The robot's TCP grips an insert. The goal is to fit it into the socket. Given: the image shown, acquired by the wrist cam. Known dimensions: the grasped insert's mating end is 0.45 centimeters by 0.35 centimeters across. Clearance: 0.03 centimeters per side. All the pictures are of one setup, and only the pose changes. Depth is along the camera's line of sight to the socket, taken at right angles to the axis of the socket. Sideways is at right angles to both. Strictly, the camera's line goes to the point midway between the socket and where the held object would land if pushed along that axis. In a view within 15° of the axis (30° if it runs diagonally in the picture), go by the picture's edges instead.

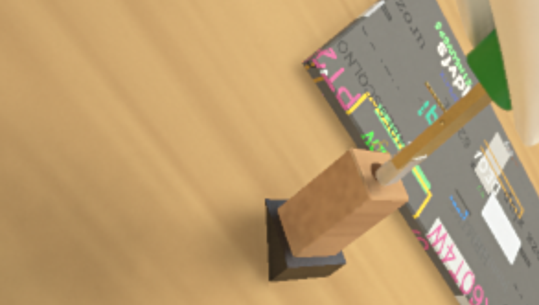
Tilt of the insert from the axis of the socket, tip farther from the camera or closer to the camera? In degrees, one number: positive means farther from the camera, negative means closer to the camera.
4.6
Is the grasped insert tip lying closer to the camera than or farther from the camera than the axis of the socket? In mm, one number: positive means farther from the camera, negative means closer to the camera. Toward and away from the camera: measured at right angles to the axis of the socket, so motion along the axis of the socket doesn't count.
-2.8
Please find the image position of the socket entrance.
(381, 174)

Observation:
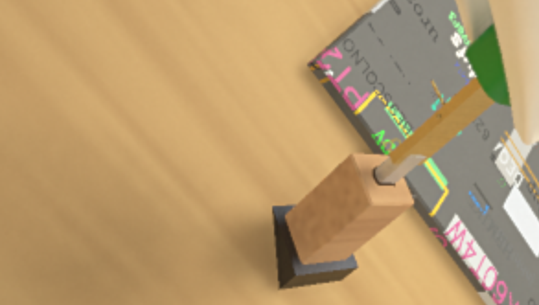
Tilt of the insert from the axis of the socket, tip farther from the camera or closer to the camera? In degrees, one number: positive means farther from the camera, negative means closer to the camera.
0.0
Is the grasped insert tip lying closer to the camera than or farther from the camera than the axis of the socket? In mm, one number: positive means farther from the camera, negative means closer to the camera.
0.0
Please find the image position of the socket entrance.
(384, 178)

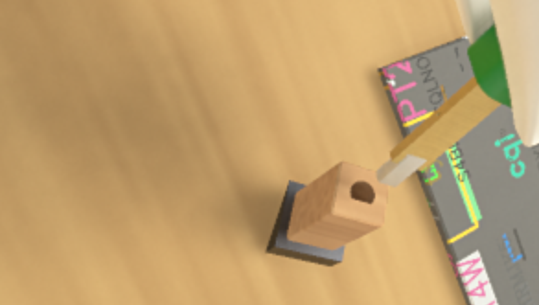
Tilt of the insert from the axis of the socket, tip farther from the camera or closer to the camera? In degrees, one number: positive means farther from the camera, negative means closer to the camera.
-18.4
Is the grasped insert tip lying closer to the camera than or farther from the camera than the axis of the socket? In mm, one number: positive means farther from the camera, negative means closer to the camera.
-0.1
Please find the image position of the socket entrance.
(362, 193)

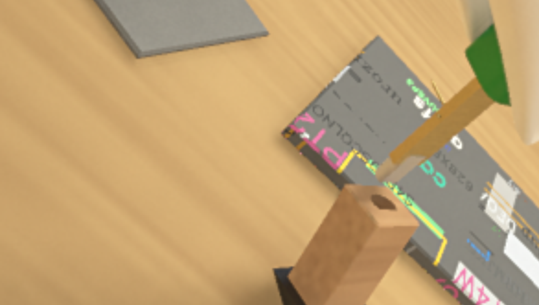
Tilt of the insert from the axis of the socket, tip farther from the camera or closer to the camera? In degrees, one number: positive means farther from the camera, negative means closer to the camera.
14.1
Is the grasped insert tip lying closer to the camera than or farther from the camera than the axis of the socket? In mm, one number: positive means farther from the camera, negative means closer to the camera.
3.9
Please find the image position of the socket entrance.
(383, 203)

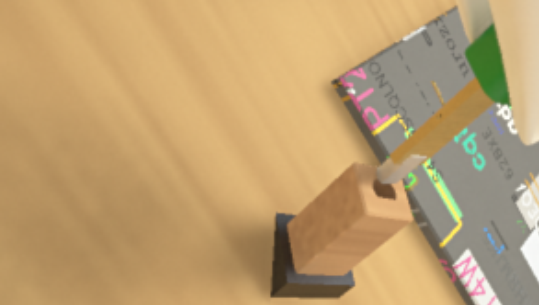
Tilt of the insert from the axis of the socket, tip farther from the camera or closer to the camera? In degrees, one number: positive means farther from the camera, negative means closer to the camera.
0.4
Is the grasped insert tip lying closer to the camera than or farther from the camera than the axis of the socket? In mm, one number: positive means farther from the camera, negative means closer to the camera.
2.2
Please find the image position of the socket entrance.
(384, 190)

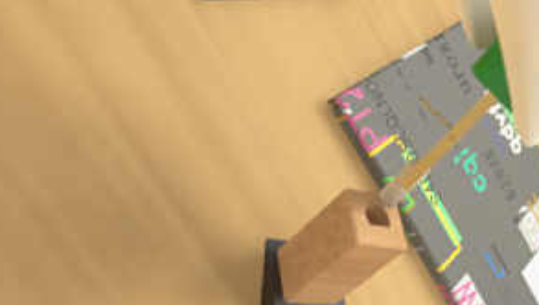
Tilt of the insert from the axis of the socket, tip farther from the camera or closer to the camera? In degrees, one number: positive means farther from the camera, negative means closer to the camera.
-5.3
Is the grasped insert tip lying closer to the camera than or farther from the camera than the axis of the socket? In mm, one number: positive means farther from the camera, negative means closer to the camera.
4.0
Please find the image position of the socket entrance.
(378, 218)

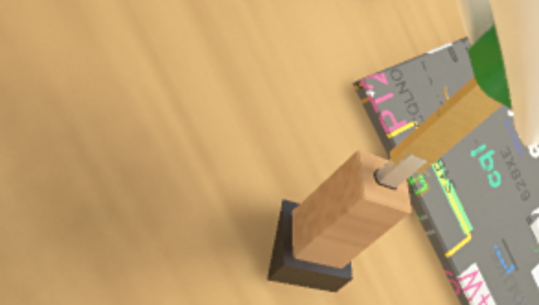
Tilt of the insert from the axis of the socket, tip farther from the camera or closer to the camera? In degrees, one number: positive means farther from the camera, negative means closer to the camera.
0.0
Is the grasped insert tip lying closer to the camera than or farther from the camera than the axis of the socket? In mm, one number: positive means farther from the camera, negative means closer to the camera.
0.0
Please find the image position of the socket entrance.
(385, 180)

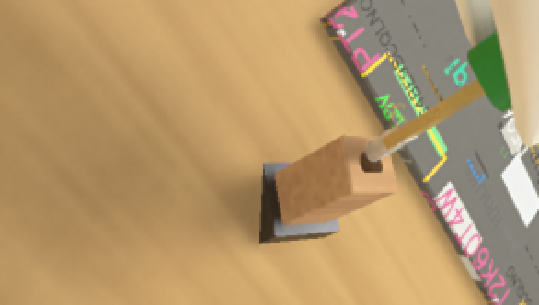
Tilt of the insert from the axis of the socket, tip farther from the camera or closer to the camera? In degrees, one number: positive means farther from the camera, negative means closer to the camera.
-5.8
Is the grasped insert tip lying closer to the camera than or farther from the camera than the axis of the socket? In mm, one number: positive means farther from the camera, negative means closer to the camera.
0.9
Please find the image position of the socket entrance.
(371, 164)
